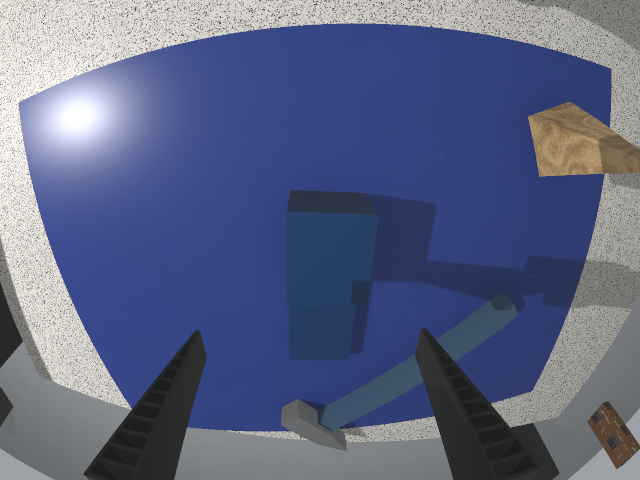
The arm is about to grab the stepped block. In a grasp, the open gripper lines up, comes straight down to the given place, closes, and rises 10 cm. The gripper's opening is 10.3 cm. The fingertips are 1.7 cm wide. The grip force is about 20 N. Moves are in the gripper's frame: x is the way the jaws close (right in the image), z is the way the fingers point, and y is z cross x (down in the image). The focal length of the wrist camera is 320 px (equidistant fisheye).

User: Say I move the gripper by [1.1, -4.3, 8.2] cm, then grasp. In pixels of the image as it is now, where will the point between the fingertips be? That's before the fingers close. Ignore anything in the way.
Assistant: [327, 203]

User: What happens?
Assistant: It's held firmly, and lifts cleanly.
